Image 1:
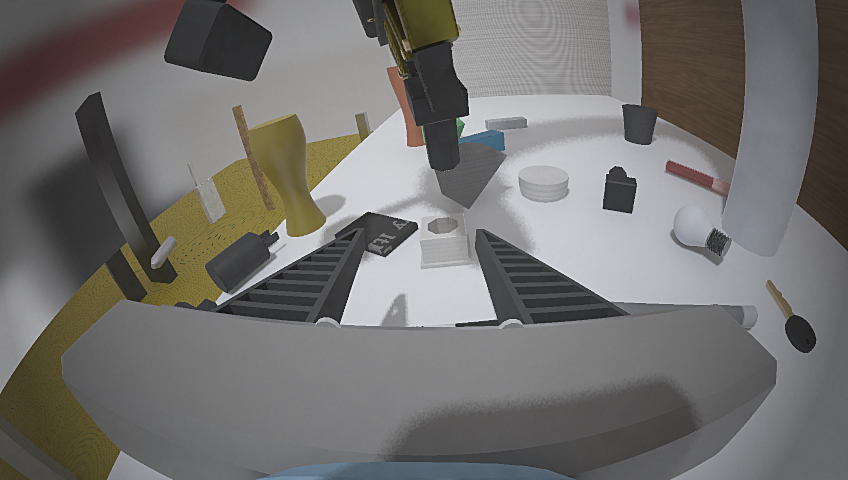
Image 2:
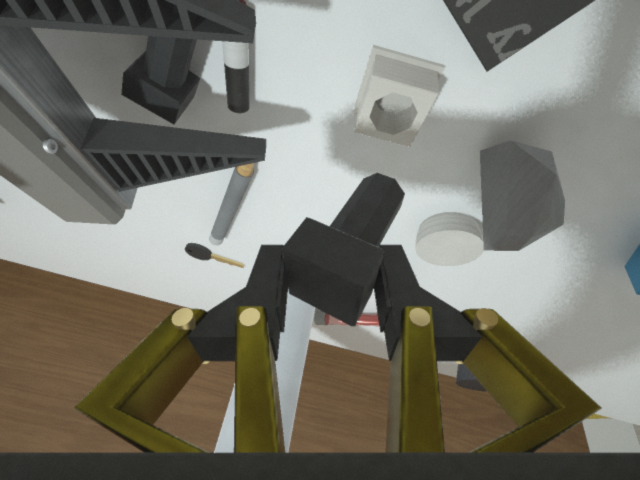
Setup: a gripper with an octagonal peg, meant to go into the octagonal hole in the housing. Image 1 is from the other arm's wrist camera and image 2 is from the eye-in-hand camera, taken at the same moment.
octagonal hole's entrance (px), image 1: (442, 225)
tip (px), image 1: (444, 161)
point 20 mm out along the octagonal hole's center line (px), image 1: (438, 194)
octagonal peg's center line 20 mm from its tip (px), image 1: (439, 130)
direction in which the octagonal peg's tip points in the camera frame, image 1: [0.14, 0.60, 0.79]
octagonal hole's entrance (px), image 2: (393, 114)
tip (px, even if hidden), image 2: (382, 191)
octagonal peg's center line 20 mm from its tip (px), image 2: (358, 229)
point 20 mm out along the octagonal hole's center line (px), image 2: (390, 146)
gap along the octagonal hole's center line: 38.1 mm
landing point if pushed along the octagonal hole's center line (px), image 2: (388, 126)
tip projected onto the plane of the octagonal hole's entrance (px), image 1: (452, 224)
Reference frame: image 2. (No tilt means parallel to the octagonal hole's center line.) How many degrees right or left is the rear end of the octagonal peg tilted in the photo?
19° left.
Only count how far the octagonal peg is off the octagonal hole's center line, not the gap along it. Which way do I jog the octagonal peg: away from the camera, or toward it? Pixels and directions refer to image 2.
toward
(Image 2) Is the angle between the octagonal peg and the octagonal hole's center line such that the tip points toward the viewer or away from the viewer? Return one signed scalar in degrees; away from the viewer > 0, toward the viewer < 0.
5
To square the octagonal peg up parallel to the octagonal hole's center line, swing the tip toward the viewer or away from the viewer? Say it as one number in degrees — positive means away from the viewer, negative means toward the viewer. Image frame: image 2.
-5
